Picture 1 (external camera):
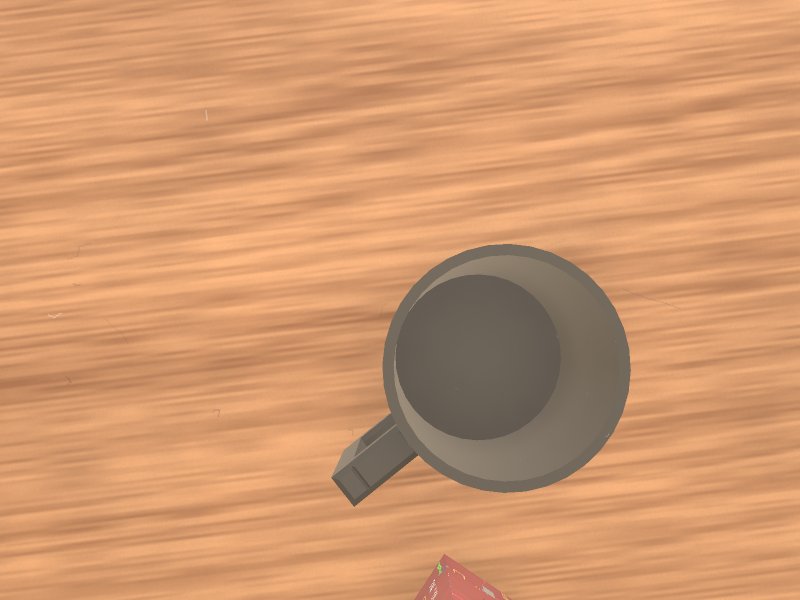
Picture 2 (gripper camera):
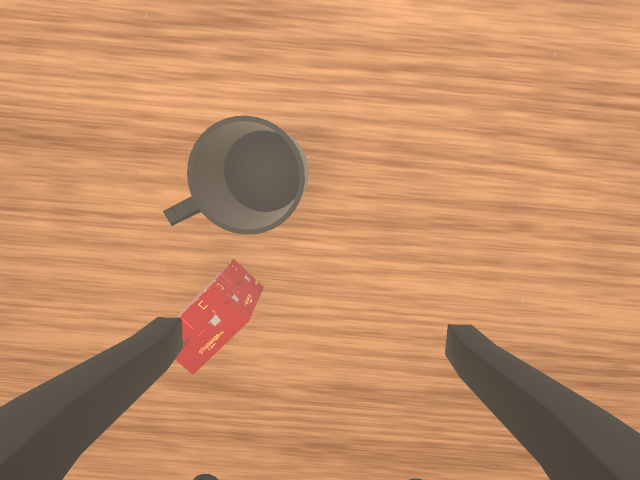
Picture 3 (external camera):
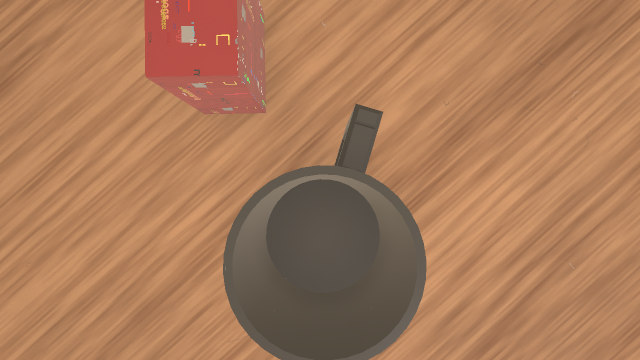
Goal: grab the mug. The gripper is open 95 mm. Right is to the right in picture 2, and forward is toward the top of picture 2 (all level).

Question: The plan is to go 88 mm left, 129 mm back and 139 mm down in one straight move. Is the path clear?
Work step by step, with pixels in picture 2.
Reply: Path of the gripper's tip: [314, 336] to [203, 412]
Height above the table: 218 mm to 80 mm
Nothing is in the way.
Answer: Yes
